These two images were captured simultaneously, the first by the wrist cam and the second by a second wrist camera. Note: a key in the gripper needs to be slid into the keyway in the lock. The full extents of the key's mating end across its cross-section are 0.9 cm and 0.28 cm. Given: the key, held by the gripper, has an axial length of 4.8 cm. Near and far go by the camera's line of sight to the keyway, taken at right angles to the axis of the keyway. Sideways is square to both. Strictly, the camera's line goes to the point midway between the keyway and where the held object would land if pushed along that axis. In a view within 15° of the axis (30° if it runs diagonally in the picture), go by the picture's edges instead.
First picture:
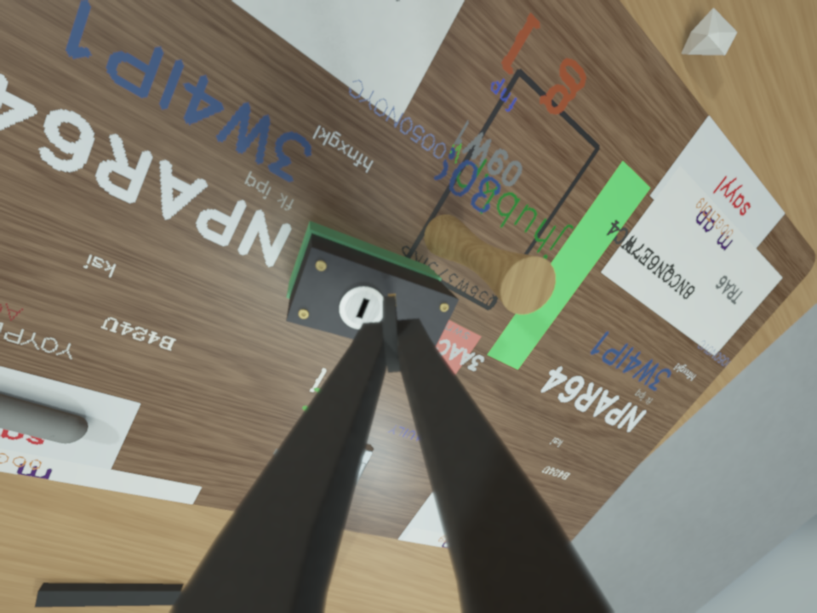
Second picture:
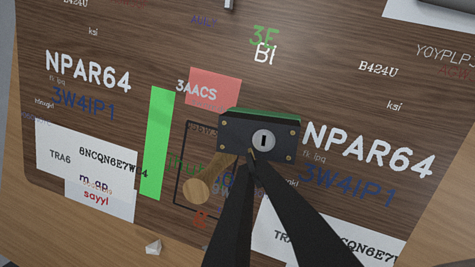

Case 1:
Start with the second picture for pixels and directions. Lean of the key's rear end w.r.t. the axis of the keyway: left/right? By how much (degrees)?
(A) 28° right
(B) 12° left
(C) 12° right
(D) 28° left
C

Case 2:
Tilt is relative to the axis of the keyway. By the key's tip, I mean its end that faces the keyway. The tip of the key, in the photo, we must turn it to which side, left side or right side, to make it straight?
right

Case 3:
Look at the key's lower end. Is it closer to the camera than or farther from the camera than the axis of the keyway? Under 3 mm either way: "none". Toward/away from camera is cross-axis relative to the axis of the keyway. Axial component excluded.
farther

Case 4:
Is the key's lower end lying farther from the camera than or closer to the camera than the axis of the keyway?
farther

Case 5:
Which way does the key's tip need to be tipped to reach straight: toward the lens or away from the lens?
Toward the lens, by 5°.

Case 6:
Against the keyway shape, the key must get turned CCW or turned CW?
CW

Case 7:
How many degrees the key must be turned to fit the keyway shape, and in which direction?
28° clockwise
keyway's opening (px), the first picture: (362, 308)
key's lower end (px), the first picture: (392, 297)
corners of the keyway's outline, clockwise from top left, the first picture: (363, 297), (370, 299), (362, 319), (355, 317)
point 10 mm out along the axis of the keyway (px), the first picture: (366, 318)
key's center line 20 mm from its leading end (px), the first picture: (392, 314)
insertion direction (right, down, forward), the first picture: [-0.25, -0.38, 0.89]
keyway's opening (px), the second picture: (263, 140)
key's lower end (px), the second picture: (251, 151)
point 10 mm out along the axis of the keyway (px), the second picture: (262, 144)
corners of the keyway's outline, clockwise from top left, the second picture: (262, 134), (266, 135), (264, 146), (261, 145)
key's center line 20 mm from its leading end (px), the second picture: (252, 160)
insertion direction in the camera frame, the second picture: [0.22, -0.23, 0.95]
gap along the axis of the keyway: 4.2 mm
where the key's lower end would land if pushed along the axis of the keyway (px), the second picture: (252, 150)
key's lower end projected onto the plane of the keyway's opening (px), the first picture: (390, 293)

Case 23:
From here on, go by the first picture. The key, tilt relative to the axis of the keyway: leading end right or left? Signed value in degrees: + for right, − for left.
10

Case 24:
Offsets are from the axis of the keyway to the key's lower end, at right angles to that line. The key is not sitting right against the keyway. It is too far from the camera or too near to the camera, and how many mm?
Too near to the camera, by 1.0 mm.

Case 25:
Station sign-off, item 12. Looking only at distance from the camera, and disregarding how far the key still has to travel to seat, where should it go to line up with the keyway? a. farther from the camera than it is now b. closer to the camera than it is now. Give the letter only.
a
